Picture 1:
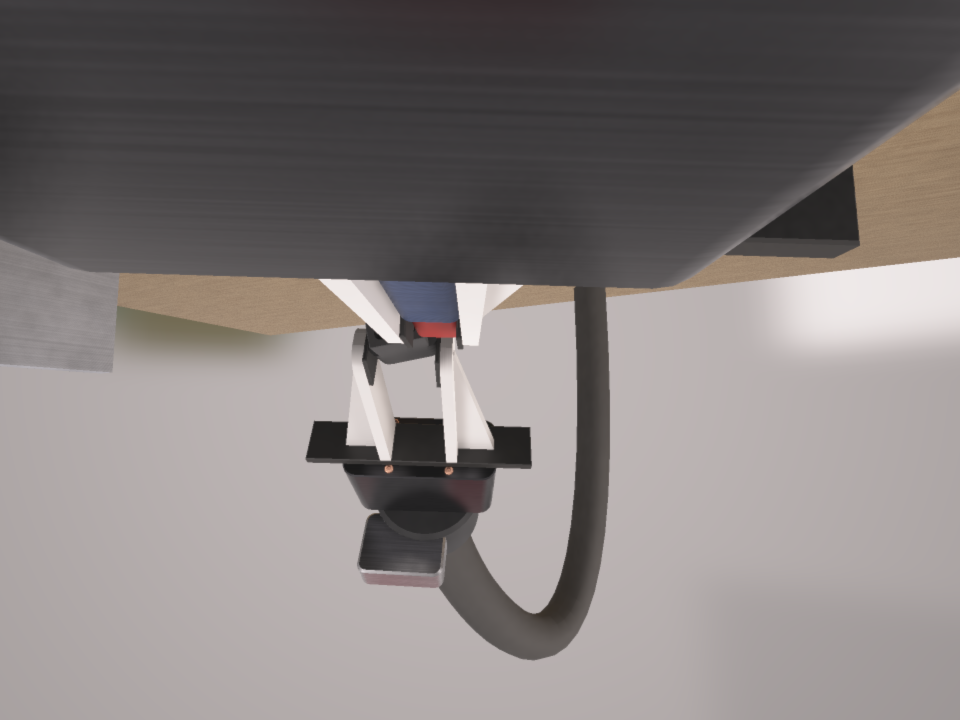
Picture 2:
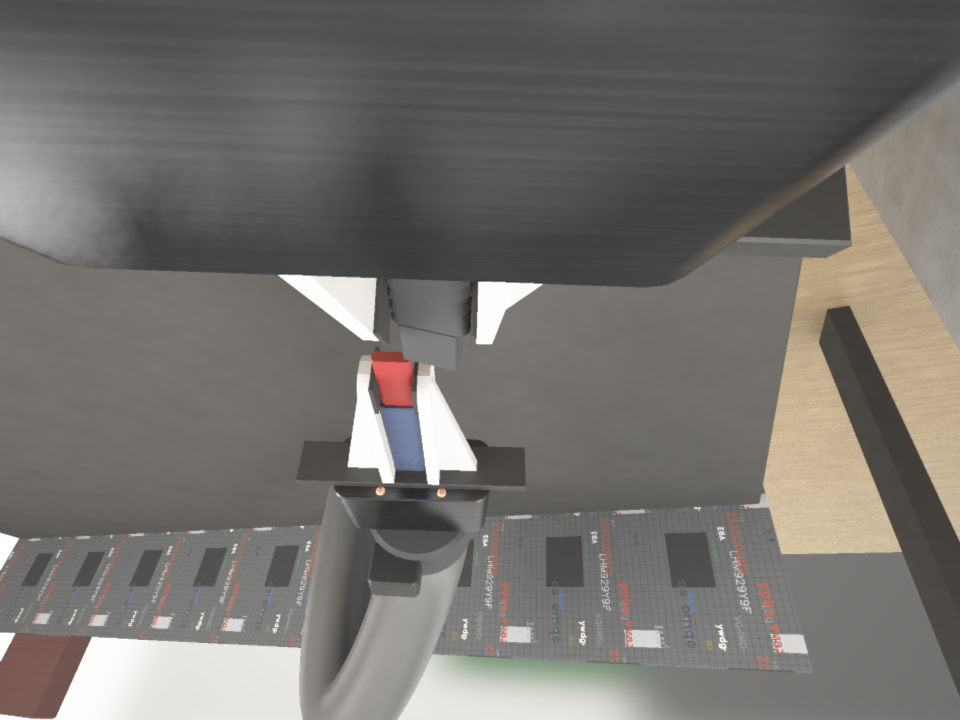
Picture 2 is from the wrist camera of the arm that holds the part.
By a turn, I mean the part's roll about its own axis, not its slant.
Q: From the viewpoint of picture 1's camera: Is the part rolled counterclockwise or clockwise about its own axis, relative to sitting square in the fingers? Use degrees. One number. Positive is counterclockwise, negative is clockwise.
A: 13
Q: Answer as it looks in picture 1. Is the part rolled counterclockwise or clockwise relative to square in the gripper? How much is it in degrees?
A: Counterclockwise, 13°
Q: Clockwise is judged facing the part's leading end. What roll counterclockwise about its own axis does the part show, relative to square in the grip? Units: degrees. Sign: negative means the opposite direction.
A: 13
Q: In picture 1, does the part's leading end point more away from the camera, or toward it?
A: Toward
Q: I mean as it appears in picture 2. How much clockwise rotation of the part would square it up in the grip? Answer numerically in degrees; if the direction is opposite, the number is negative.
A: -13
